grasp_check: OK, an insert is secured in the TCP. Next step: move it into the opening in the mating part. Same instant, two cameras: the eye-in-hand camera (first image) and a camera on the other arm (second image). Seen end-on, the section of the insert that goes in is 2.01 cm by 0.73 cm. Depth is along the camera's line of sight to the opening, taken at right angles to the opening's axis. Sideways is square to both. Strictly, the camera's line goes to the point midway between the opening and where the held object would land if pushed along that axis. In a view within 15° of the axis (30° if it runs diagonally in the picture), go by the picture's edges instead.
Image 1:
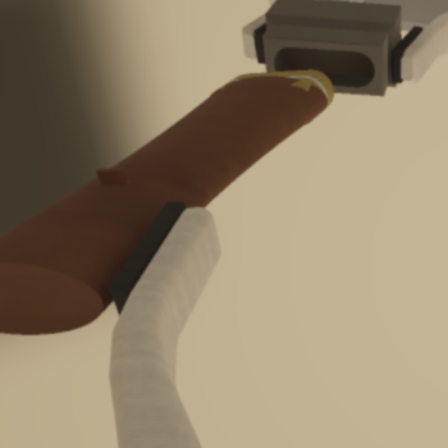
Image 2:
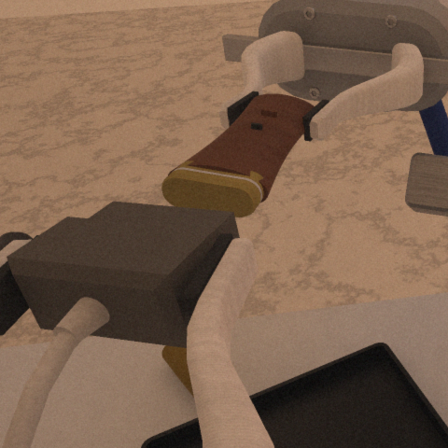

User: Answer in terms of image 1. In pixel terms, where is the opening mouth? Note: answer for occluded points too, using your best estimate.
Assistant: x=324, y=67
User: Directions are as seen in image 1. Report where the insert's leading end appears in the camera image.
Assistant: x=284, y=90
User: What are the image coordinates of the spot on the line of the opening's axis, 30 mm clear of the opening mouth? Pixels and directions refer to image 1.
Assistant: x=293, y=130
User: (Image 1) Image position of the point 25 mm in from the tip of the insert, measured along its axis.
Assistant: x=219, y=139
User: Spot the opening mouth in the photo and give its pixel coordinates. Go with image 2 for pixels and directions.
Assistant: x=181, y=232
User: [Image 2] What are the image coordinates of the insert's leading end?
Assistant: x=207, y=198
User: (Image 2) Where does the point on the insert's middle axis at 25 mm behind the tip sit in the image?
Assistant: x=242, y=158
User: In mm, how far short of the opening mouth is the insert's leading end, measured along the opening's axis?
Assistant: 16.5 mm
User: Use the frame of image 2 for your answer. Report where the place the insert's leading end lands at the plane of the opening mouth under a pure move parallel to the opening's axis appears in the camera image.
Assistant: x=162, y=237
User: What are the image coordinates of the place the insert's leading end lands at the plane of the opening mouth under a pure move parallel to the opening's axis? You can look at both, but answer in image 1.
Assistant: x=302, y=58
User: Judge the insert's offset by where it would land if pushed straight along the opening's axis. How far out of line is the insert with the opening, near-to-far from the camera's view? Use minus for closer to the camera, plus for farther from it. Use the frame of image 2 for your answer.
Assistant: +4.3 mm
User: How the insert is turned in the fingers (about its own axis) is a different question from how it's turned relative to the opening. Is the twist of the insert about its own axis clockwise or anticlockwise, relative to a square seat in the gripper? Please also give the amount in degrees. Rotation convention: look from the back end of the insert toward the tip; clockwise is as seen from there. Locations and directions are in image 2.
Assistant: 7° anticlockwise
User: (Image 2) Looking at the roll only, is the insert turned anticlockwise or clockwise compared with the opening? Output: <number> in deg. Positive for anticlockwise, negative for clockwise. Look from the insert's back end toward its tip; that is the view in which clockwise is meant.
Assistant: 10
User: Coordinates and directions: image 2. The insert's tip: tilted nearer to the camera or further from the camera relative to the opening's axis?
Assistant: Nearer
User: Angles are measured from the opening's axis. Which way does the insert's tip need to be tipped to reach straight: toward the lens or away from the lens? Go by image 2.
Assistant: Away from the lens, by 10°.
